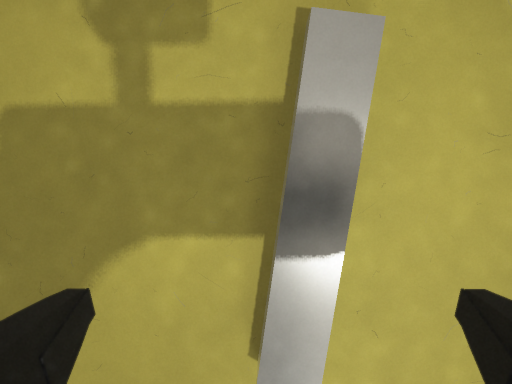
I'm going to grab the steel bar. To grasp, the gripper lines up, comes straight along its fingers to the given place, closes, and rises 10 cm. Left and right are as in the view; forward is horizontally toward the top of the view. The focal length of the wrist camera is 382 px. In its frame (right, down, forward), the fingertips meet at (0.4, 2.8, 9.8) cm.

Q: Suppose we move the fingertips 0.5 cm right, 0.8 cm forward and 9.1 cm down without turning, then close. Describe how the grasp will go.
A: It's held firmly, and lifts cleanly.
